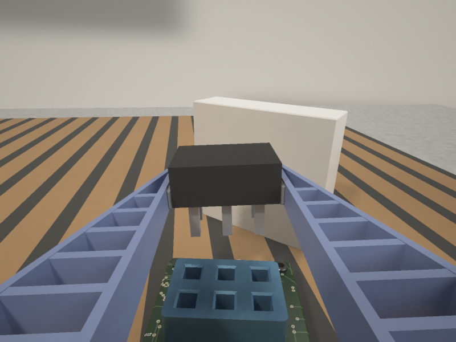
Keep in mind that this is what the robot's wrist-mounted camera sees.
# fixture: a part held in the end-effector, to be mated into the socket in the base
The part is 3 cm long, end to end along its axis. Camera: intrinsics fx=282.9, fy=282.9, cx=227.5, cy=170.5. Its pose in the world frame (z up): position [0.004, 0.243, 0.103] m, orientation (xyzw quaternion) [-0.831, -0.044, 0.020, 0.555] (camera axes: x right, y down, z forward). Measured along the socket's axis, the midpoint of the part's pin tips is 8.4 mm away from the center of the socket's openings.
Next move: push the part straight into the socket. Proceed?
No. Swing the part's top 3° right, pivoting on its leading end. Twist it 3° clockwise, as seen from its top. Move the part 24 mm to the near side. Then push it straight in.
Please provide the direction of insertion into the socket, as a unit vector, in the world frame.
[0.00, 0.00, -1.00]
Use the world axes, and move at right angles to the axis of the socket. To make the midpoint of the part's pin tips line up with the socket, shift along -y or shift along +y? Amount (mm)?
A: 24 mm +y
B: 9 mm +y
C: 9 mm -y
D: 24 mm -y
D
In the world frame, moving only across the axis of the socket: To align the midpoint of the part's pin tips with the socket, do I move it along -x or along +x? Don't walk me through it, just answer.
+x
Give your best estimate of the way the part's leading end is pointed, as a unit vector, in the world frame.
[0.05, -0.03, -1.00]
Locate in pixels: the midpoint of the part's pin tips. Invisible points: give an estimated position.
x=227, y=224
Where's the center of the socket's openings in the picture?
x=225, y=285
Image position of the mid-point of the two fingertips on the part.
x=225, y=174
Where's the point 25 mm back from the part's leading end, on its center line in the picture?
x=225, y=165
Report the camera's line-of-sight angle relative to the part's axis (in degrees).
58°
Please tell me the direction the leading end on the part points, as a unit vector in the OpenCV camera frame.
[0.03, 0.93, 0.36]
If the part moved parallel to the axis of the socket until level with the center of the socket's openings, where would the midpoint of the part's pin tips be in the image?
x=226, y=241
